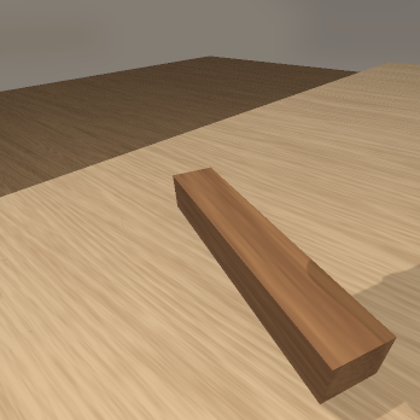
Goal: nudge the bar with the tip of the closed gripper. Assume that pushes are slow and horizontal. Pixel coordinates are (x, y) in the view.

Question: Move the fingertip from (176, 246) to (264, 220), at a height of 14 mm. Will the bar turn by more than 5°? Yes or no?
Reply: Yes
